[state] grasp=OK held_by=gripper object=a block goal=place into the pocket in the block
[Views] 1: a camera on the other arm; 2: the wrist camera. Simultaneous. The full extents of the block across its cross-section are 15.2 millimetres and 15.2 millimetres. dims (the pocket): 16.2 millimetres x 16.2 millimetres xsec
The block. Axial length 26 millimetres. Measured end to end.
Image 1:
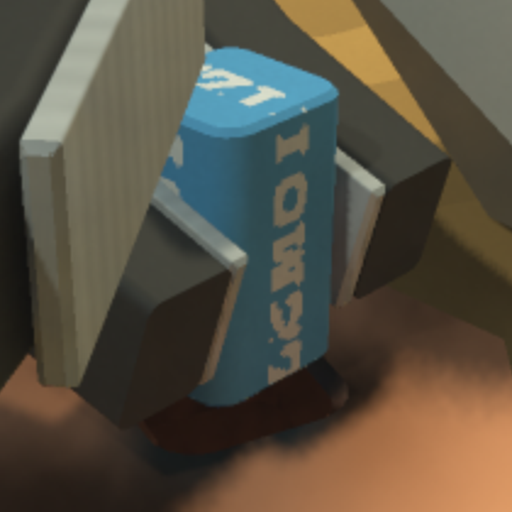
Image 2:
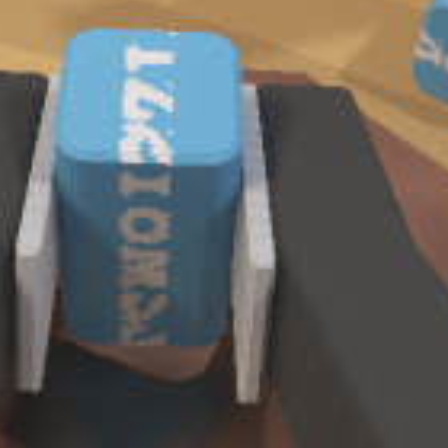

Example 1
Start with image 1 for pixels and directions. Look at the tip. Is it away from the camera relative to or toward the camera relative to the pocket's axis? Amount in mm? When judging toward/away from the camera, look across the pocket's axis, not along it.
Away, 0.9 mm
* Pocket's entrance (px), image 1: (225, 379)
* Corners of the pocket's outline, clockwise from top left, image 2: (107, 200), (255, 255), (196, 383), (36, 317)

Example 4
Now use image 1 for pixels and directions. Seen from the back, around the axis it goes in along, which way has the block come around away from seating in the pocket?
Counterclockwise

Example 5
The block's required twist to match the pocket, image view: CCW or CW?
CW
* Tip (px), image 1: (221, 354)

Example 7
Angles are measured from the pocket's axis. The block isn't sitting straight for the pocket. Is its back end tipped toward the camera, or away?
Away

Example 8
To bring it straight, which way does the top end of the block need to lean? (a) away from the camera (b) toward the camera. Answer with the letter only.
b
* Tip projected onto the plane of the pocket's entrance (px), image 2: (144, 292)
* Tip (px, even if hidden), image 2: (146, 279)
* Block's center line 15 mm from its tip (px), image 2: (148, 174)
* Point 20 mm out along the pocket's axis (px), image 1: (230, 179)
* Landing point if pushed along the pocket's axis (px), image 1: (221, 374)

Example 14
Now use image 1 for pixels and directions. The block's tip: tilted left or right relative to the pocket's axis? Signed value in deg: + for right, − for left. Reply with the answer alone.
0
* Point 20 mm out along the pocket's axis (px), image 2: (162, 139)
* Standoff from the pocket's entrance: 2.0 mm
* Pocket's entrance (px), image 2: (148, 285)
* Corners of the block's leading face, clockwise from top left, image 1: (110, 357), (222, 300), (331, 351), (220, 413)
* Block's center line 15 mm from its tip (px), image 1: (226, 199)
